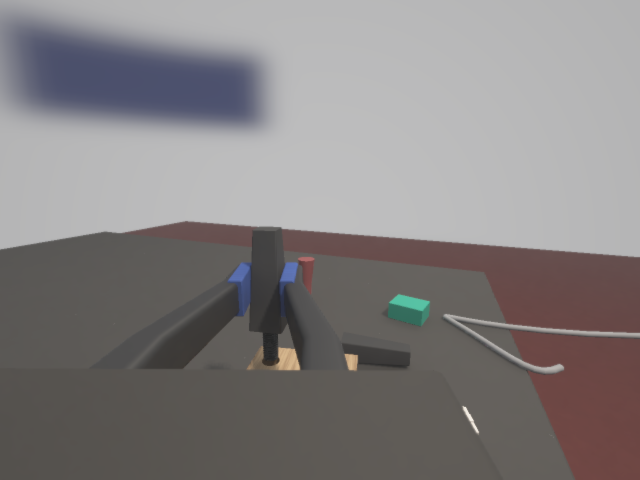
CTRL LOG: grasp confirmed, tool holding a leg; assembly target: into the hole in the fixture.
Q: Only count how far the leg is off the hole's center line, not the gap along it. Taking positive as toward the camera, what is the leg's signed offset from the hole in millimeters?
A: -1.8 mm

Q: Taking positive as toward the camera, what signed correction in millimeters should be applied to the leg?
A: +1.8 mm
